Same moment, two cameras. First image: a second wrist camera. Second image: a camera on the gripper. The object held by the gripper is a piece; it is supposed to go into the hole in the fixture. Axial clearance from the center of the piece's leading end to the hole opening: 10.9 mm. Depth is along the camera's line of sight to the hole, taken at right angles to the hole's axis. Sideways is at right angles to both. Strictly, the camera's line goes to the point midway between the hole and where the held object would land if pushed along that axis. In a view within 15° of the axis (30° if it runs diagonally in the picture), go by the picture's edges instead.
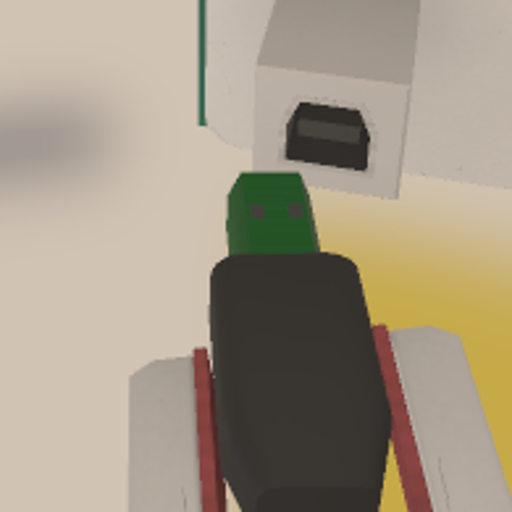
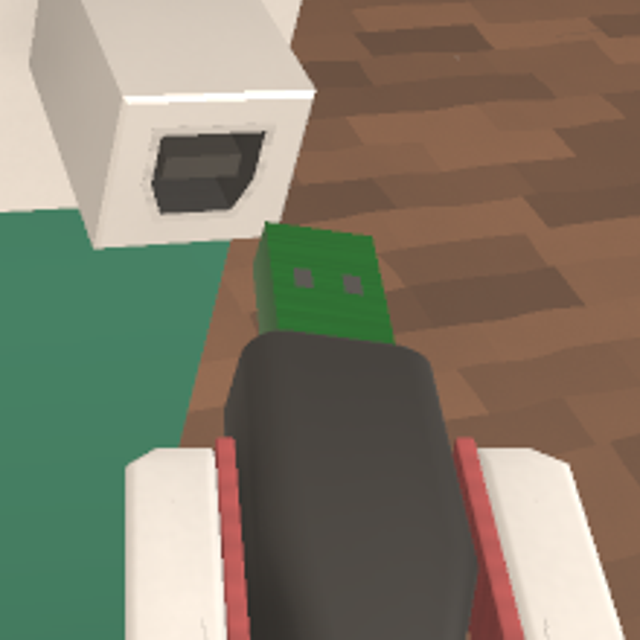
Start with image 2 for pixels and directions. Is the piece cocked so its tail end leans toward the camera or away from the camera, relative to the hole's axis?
Toward
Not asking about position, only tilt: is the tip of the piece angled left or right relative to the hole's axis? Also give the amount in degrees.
13 deg right
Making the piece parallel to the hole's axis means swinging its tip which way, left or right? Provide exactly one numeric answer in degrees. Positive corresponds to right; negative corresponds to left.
-13
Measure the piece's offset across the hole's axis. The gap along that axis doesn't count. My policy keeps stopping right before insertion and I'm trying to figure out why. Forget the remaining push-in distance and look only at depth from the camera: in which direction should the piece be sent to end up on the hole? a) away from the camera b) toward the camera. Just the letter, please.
b
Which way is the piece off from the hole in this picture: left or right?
right
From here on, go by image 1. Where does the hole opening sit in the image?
(327, 135)
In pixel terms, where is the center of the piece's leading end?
(267, 198)
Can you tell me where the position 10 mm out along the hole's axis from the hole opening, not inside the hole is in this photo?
(315, 199)
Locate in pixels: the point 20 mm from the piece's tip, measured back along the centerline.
(293, 364)
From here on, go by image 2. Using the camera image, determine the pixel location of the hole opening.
(204, 173)
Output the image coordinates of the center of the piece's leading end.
(306, 263)
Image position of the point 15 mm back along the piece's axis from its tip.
(331, 422)
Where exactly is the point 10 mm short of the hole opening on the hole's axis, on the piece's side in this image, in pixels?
(246, 261)
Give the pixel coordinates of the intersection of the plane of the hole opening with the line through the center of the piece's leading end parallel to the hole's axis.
(258, 169)
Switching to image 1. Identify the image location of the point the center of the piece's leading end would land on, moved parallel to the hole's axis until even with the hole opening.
(284, 130)
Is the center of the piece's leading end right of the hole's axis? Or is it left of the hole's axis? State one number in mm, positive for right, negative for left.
-4
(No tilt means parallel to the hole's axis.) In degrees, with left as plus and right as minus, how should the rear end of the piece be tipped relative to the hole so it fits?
+15°
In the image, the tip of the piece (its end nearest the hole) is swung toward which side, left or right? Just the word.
left
